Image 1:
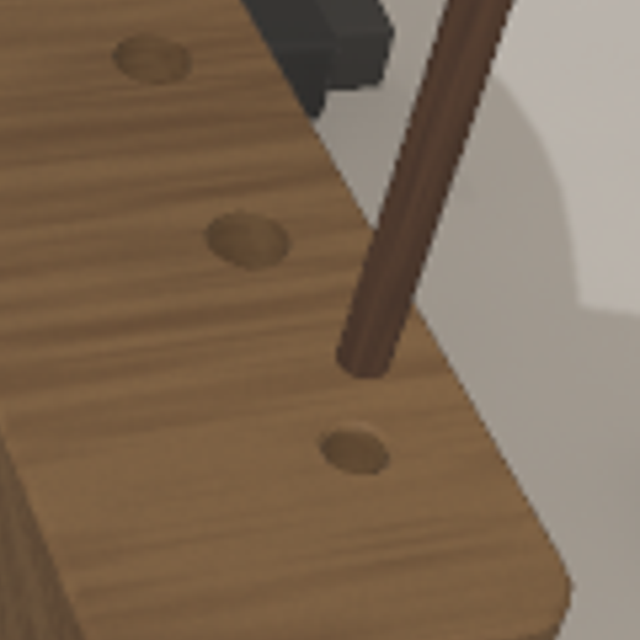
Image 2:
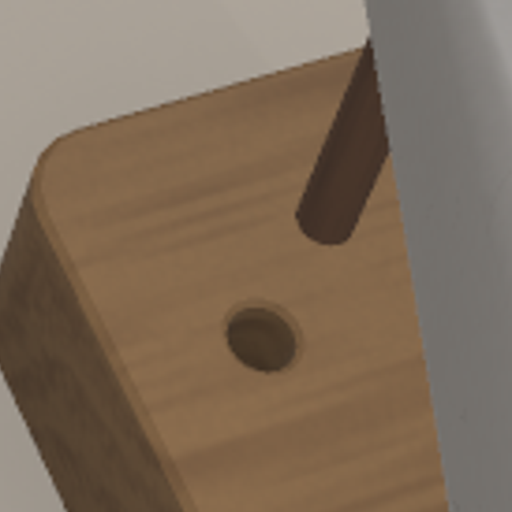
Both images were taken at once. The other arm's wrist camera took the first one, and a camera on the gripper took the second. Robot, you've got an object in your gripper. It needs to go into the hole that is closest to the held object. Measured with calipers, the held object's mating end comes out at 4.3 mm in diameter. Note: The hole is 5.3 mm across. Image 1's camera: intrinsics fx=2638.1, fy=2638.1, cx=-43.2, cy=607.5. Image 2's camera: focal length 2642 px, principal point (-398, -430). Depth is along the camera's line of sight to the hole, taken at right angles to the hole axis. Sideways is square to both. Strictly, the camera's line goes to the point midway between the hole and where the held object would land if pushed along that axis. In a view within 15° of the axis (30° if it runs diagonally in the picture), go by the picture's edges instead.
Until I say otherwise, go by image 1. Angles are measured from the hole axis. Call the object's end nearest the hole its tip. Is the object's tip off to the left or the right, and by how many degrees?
The left, 2°
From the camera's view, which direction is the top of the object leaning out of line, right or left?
Right
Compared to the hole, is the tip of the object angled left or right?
Left.
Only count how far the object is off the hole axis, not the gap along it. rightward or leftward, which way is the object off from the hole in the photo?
leftward
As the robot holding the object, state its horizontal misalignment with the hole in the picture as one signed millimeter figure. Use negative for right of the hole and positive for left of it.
+1.4 mm
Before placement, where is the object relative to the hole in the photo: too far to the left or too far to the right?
It's too far to the left.
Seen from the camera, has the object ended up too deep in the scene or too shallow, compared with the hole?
Too shallow
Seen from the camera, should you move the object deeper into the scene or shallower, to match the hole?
Deeper
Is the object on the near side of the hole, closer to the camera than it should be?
Yes
